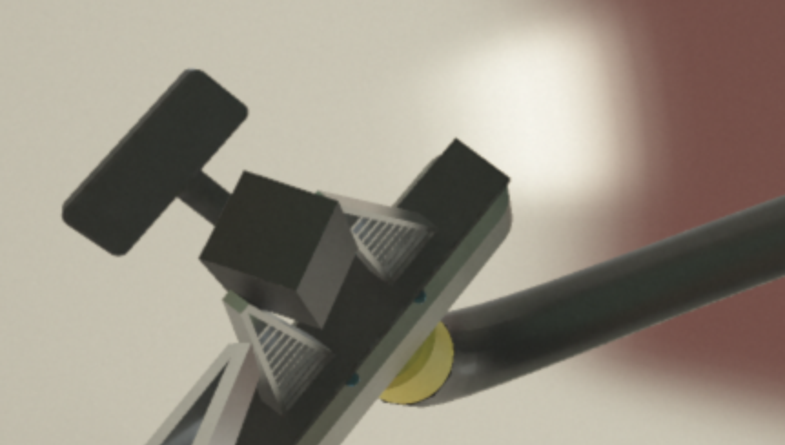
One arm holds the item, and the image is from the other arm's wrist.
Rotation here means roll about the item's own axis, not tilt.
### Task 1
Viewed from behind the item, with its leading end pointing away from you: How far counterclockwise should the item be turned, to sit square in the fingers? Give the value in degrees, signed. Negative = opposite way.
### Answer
18.7
